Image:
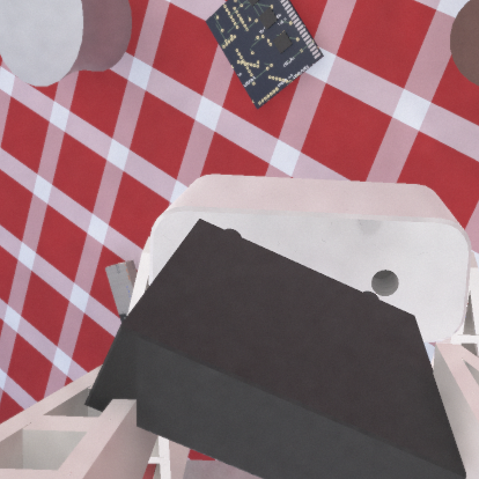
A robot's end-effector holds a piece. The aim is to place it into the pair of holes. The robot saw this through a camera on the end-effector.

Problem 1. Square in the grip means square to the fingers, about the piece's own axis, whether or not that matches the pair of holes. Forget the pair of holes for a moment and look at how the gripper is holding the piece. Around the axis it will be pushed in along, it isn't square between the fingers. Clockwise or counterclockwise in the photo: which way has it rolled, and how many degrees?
clockwise, 22.5 degrees

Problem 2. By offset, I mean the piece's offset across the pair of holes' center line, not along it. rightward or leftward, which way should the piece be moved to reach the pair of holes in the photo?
rightward

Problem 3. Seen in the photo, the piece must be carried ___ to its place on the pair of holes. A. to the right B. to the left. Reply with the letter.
A

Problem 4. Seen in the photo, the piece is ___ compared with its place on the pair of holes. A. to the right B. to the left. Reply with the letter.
B

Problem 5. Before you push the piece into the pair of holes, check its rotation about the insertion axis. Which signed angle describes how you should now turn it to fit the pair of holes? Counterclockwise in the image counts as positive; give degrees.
+22.5°

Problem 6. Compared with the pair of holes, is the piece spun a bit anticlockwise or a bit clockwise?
clockwise

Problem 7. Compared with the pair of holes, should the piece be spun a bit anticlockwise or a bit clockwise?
anticlockwise

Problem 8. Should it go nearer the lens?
No

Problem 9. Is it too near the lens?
Yes

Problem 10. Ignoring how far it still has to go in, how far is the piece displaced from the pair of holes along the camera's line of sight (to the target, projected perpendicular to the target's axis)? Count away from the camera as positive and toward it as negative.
-5.0 mm
